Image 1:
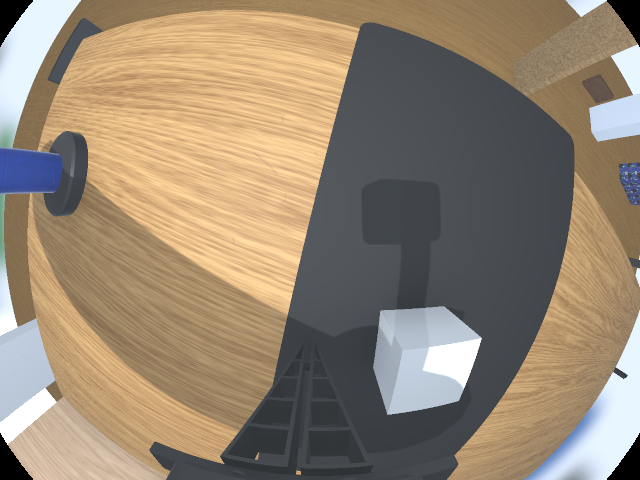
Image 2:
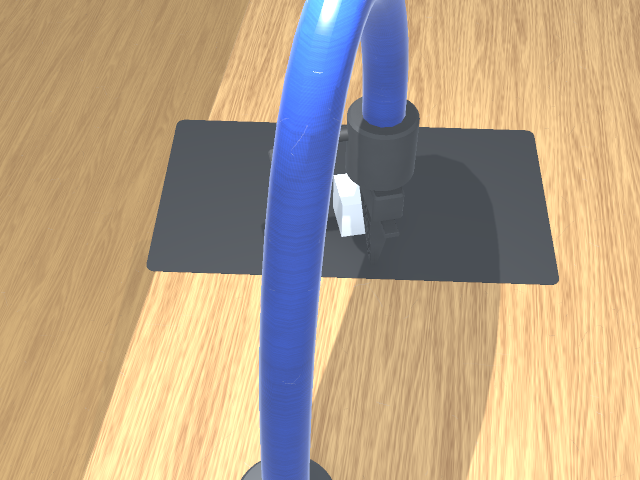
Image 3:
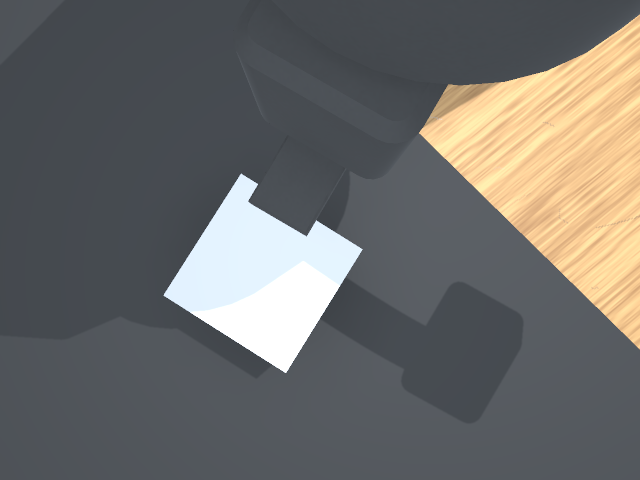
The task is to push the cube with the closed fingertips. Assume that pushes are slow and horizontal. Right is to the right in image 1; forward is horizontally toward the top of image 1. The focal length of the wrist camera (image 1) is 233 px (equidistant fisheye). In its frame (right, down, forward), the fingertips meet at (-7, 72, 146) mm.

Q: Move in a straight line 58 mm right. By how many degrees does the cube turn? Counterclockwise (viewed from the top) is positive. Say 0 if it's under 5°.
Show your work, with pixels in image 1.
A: The push goes from (309, 346) to (393, 343).
In image 1, it goes mostly right.
The center of mass is at (420, 357). Projected to the push's height, it's at (411, 342).
The push's line passes through the center of mass.
Pushing right, through the center of mass, slides it with almost no turn.
Answer: 0
